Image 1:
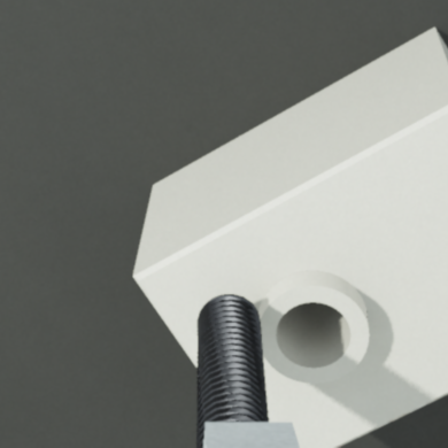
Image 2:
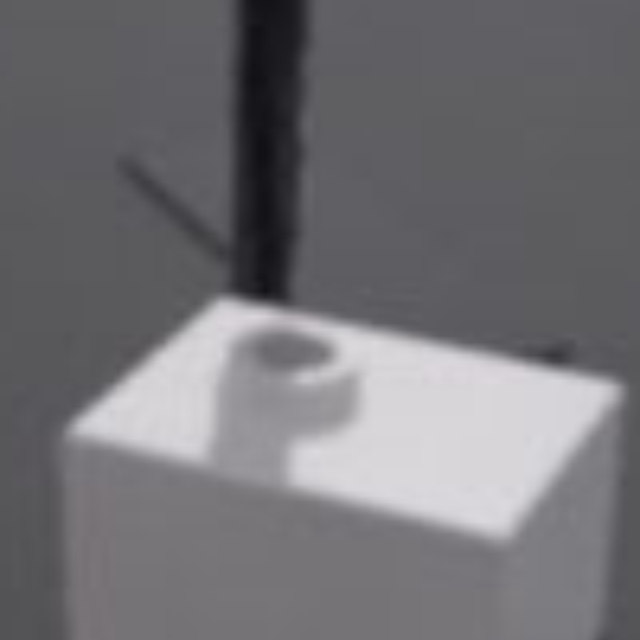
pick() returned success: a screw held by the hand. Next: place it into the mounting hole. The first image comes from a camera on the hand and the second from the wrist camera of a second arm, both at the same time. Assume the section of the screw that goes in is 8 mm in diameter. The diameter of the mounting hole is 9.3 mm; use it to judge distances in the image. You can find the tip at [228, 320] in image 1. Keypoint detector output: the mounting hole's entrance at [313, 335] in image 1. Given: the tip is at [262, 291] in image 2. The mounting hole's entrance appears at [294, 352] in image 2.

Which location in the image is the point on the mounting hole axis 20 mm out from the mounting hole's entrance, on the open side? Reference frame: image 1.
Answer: [317, 423]

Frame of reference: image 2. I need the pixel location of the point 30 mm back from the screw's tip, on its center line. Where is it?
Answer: [271, 19]

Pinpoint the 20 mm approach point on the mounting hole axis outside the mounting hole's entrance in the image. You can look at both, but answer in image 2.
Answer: [296, 167]

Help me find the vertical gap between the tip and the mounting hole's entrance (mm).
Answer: 1.9 mm

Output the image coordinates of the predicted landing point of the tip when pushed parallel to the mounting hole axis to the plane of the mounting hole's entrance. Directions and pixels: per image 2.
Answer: [262, 308]

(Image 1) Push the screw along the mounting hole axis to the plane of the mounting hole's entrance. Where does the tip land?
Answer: [229, 313]

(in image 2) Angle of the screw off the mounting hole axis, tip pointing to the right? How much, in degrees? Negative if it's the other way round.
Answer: -1

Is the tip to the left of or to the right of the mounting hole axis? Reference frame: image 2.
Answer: Left

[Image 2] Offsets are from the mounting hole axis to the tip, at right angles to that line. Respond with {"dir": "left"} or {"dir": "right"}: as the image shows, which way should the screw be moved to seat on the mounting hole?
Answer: {"dir": "right"}

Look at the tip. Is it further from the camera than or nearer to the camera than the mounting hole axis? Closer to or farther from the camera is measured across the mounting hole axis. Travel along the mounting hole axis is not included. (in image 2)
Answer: Further

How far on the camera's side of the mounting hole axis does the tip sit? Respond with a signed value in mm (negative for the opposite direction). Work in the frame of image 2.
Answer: -10.3

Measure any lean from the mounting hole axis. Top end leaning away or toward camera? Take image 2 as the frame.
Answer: toward

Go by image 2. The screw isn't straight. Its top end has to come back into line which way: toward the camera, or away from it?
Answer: away

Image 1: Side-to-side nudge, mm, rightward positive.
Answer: 10.5 mm
